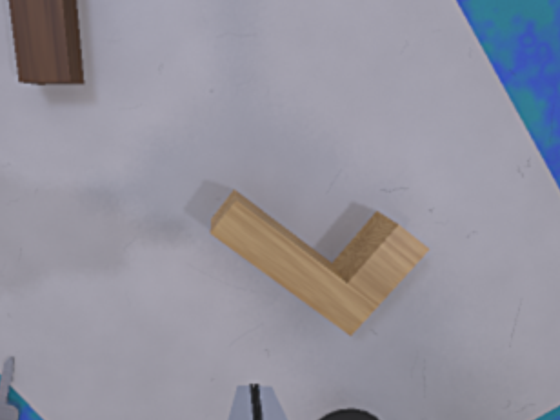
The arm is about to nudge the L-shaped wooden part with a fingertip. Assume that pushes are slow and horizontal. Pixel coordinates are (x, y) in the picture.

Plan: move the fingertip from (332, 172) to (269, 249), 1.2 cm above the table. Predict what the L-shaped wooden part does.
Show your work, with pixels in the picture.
In the picture, it goes mostly down.
The center of mass is at (316, 259).
The push's line passes left of the center of mass.
Pushing down, left of the center of mass, turns it counterclockwise.
Answer: It slides, and turns counterclockwise by about 30° (seen from above).
